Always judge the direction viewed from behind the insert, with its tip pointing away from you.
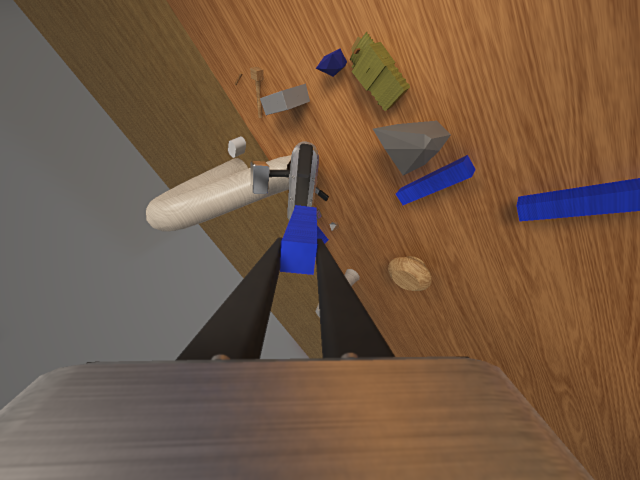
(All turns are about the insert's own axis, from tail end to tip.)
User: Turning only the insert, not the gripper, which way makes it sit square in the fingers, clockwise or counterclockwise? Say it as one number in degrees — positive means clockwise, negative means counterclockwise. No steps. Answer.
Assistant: -4
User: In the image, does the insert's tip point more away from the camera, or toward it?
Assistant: Away
